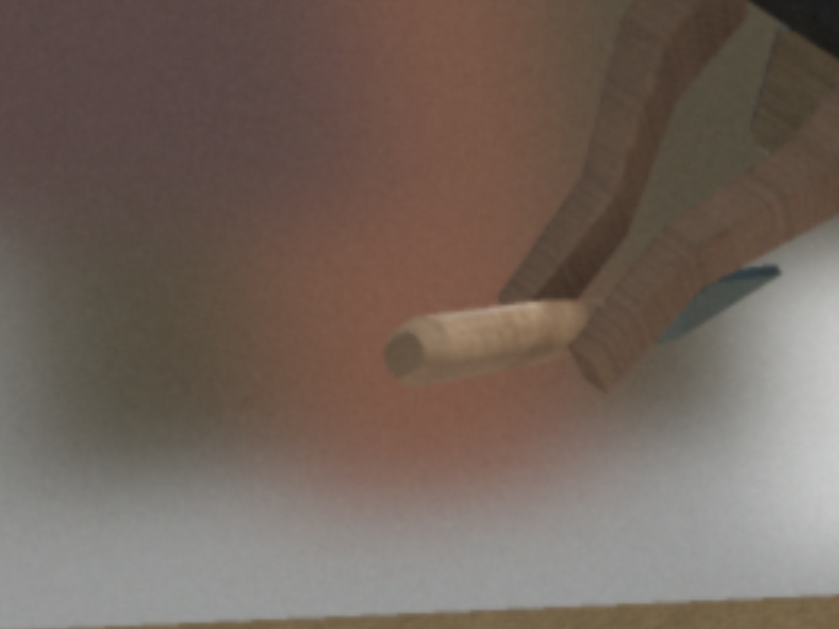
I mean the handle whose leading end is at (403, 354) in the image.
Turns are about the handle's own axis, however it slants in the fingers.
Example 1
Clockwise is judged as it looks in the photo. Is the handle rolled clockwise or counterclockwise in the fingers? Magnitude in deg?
clockwise, 29°

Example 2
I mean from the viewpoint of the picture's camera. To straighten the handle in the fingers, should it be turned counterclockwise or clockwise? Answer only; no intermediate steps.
counterclockwise
